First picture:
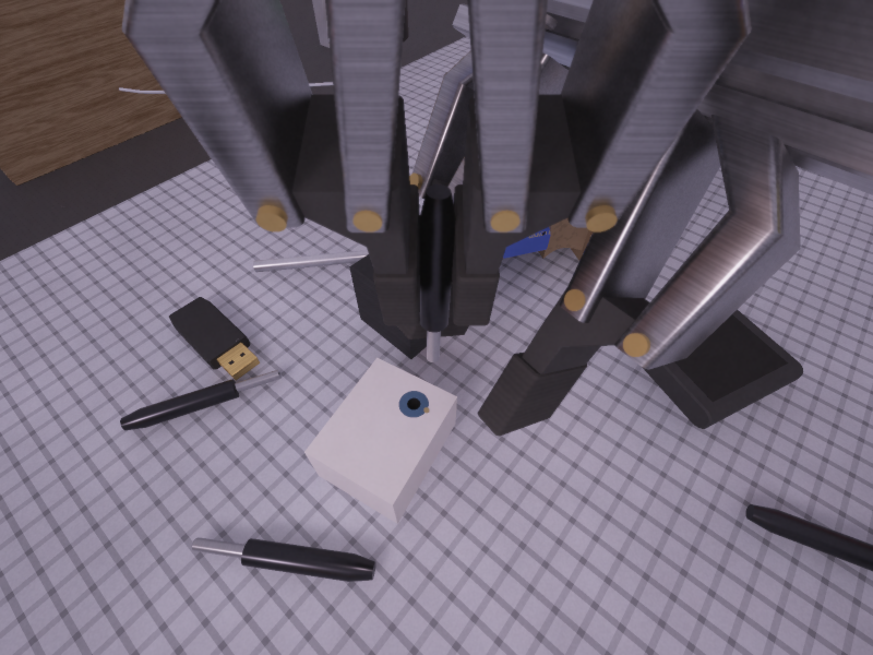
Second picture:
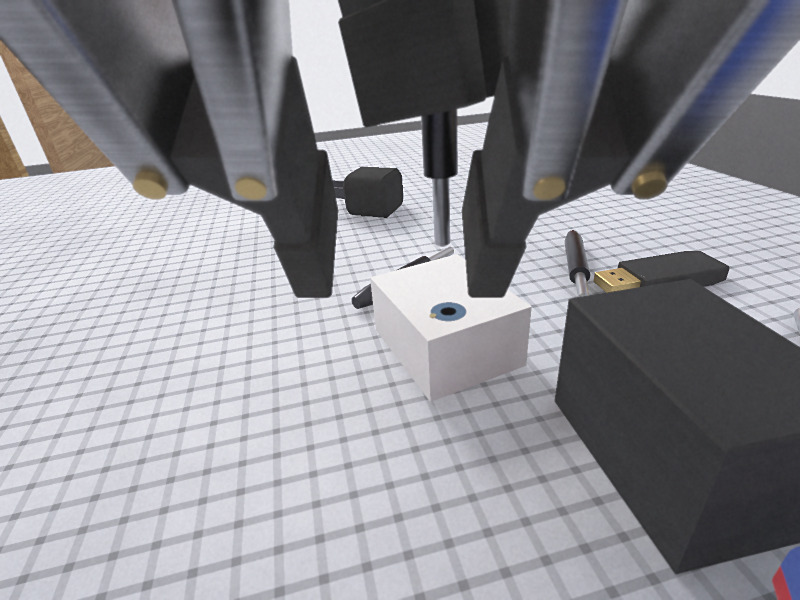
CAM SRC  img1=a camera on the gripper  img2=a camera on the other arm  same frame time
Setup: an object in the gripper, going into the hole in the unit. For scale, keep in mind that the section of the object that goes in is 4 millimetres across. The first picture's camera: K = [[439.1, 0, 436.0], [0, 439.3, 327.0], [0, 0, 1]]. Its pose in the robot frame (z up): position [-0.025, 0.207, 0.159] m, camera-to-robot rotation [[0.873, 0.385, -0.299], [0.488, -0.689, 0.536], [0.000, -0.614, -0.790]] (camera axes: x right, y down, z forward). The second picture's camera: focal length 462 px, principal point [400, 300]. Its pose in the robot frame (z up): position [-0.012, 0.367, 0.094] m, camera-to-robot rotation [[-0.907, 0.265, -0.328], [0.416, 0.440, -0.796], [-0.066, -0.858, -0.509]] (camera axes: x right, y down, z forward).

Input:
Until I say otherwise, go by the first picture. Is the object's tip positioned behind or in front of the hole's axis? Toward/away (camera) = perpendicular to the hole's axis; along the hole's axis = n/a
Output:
behind

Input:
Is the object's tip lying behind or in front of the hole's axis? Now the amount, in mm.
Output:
behind, 2.3 mm

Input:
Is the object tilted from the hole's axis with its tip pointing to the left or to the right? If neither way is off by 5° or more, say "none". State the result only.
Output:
none

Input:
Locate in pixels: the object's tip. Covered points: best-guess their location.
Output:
[432, 358]

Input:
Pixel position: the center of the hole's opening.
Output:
[413, 404]

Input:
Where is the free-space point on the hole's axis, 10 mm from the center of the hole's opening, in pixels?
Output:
[412, 389]

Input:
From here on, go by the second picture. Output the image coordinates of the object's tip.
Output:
[442, 244]

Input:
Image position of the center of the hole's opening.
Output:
[448, 311]

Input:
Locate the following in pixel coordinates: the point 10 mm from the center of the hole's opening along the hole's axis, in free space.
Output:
[447, 281]

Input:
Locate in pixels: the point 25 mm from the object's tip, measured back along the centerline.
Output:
[439, 142]

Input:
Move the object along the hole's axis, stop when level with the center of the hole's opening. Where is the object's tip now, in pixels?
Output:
[444, 325]

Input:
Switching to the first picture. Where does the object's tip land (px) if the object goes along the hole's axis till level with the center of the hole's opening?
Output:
[433, 397]

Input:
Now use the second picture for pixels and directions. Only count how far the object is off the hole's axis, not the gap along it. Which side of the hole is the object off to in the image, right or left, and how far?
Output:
Left, 1.3 mm
